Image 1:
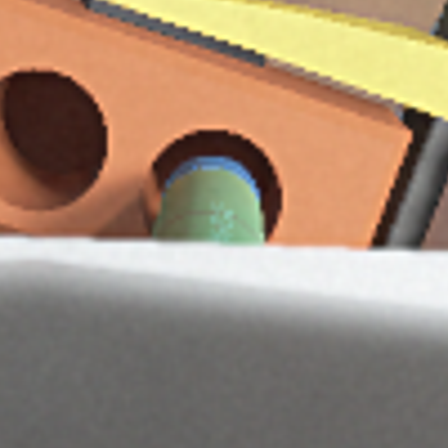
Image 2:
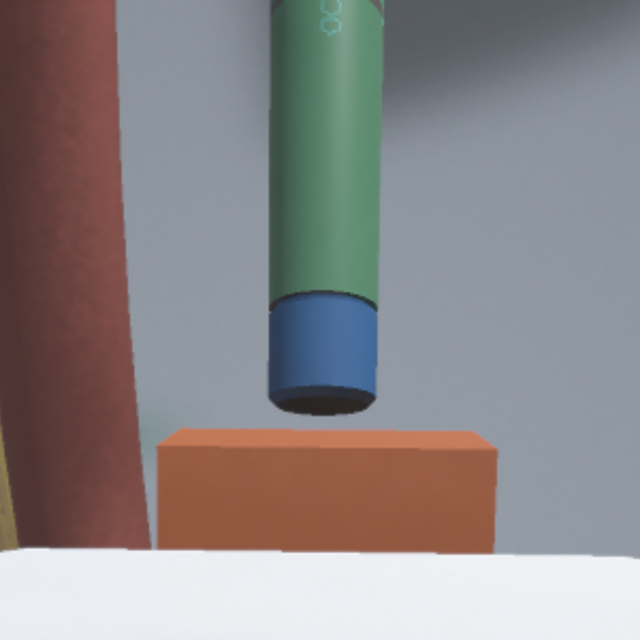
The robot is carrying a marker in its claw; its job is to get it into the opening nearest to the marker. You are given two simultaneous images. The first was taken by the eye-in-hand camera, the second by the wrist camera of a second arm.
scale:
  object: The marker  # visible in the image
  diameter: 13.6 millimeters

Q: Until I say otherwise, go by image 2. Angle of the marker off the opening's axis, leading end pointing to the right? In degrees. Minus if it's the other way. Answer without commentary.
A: 0
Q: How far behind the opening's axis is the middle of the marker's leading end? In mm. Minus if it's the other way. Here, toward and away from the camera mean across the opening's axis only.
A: 0
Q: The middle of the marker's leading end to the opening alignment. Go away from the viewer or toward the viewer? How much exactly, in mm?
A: 0 mm
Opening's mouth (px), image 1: [211, 200]
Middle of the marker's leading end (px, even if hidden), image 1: [210, 204]
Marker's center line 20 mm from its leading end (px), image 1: [208, 231]
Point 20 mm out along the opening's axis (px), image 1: [210, 225]
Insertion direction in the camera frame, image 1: [0.06, -0.32, 0.95]
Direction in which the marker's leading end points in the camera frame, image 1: [0.06, -0.32, 0.94]
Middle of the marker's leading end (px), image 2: [322, 406]
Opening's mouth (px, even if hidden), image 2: [317, 460]
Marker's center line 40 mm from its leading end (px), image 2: [326, 65]
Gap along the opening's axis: 7 mm
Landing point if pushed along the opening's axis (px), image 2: [321, 461]
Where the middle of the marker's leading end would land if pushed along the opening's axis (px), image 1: [210, 196]
